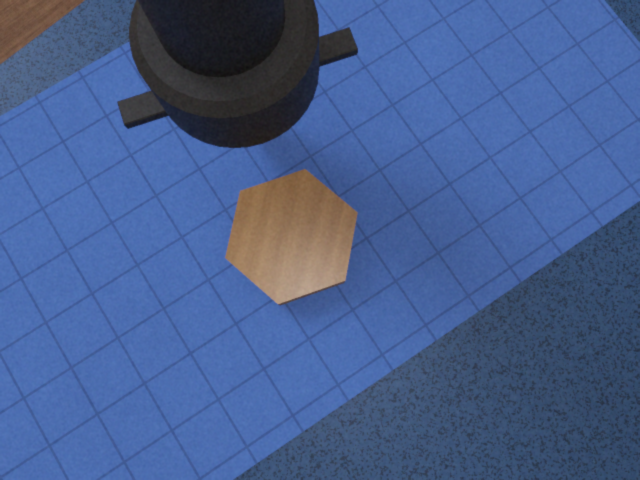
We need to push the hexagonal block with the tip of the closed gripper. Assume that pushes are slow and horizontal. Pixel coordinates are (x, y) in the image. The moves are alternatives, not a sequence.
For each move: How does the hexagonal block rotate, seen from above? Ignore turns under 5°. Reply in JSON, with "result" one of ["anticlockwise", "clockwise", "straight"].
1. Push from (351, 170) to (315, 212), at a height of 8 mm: {"result": "straight"}
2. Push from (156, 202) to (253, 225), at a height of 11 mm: {"result": "straight"}
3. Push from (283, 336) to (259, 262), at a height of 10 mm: {"result": "clockwise"}
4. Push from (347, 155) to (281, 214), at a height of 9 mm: {"result": "anticlockwise"}
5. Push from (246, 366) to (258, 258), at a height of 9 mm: {"result": "clockwise"}
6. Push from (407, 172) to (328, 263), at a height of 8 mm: {"result": "clockwise"}
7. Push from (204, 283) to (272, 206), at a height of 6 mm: {"result": "clockwise"}
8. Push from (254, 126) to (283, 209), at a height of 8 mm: {"result": "straight"}
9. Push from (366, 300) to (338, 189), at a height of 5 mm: {"result": "anticlockwise"}
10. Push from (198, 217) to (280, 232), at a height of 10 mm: {"result": "straight"}
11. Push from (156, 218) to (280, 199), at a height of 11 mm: {"result": "clockwise"}
